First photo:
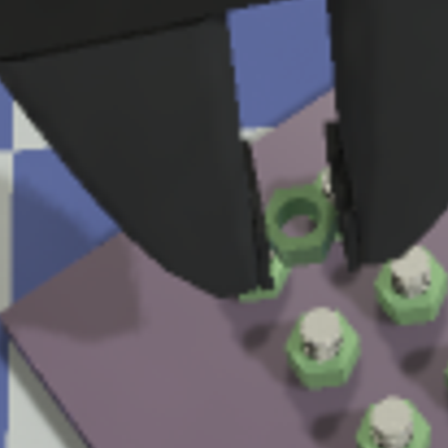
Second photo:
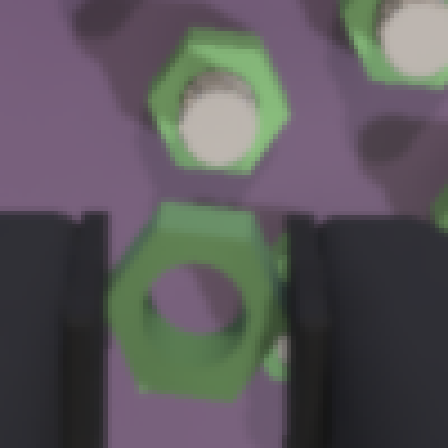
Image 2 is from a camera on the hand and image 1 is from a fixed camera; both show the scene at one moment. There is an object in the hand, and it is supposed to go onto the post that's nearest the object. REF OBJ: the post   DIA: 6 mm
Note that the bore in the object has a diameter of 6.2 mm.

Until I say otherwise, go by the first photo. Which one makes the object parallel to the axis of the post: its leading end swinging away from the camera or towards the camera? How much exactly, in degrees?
0°
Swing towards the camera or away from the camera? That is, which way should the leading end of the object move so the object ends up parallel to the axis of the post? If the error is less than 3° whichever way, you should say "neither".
neither
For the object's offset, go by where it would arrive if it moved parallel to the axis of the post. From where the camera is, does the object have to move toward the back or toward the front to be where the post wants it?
back
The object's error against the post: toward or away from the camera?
Toward
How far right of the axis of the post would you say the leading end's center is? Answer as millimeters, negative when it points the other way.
-1
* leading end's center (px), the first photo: (302, 235)
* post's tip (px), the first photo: (320, 325)
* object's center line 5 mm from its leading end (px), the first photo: (298, 217)
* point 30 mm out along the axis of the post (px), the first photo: (308, 224)
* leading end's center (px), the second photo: (199, 282)
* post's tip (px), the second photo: (218, 128)
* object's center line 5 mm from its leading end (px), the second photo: (195, 315)
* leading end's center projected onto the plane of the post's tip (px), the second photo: (203, 138)
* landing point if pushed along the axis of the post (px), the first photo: (313, 331)
